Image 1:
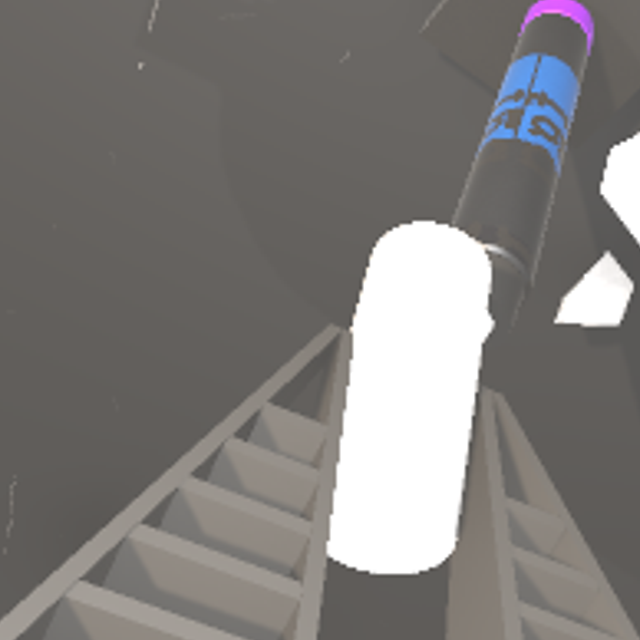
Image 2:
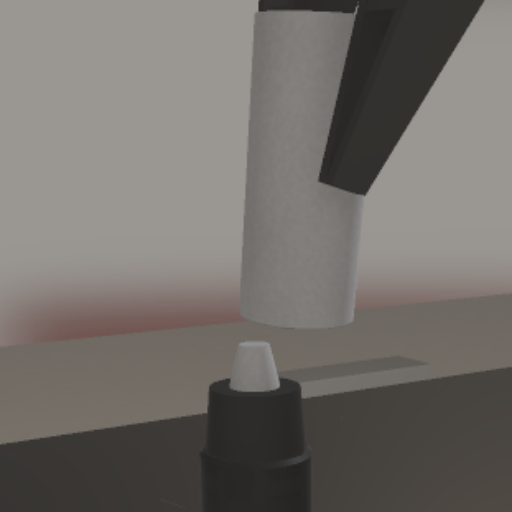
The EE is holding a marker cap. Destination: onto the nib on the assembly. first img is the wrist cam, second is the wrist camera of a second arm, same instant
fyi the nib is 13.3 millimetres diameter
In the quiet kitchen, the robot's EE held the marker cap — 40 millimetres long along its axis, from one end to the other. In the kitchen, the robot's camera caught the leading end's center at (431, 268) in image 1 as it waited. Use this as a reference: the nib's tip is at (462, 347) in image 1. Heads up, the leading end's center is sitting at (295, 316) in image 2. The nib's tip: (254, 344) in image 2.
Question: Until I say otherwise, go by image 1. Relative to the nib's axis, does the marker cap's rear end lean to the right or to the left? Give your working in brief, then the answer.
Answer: Leading end at (431, 268)
30 mm back along its center line: (394, 449)
If it were straight, that would be at (367, 442)
The difference has a component of 27.8 px to the right
At about 8.94 px/mm, that's 27.8 / 8.94 = 3.1 mm
Its rear end leans asin(3.1 / 30) = 6° that way, so its leading end points to the left
Final answer: right
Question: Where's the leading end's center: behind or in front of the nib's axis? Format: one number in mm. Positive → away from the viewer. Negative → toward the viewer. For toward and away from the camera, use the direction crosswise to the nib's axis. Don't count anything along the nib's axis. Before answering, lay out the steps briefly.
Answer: Image 1: leading end at (431, 268), nib at (462, 347)
Image 2: leading end at (295, 316), nib at (254, 344)
Let g be the gap along the axis, d the offset away from image 1's camera, and s the offset to the right in image 1
s ≈ -7.6 mm
In image 1 it looks -8.8 mm out along the axis: 0.73 g + 0.68 d + 0.02 s = -8.8
In image 2 it looks 3.8 mm out along the axis: 0.98 g - 0.11 d - 0.14 s = 3.8
Solving: g = 1.2 mm, d = -14.0 mm
Final answer: -14.0
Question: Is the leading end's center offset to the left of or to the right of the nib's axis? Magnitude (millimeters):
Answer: 7.6 mm left
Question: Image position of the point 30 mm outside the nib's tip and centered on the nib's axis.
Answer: (408, 526)
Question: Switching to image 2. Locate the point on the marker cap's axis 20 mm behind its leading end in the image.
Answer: (306, 173)
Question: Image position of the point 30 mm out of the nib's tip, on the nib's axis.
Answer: (250, 99)
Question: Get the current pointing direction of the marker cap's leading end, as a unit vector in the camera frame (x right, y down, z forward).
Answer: [-0.05, 0.94, 0.33]
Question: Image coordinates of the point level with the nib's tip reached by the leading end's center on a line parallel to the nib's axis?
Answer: (295, 325)
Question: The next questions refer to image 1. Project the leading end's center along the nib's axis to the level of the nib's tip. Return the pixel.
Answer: (433, 262)
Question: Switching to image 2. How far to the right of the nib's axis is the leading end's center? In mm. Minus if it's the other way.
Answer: 5.7
